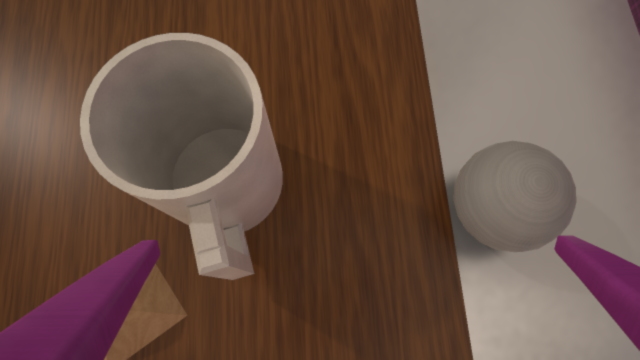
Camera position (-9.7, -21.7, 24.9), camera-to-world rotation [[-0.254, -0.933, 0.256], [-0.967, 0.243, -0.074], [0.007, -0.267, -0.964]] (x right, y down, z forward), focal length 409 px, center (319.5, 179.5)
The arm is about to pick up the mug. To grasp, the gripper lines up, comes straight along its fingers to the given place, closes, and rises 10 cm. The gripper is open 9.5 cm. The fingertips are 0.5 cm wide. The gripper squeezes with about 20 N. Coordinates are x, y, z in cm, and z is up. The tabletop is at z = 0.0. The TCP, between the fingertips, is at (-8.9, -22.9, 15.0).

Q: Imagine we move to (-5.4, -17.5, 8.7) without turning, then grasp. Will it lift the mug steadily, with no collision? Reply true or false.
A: false

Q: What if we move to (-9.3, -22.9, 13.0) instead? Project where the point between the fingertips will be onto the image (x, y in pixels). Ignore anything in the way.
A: (355, 265)

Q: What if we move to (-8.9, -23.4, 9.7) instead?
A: (357, 258)

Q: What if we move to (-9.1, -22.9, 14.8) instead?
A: (360, 254)

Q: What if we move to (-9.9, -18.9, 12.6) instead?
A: (224, 326)
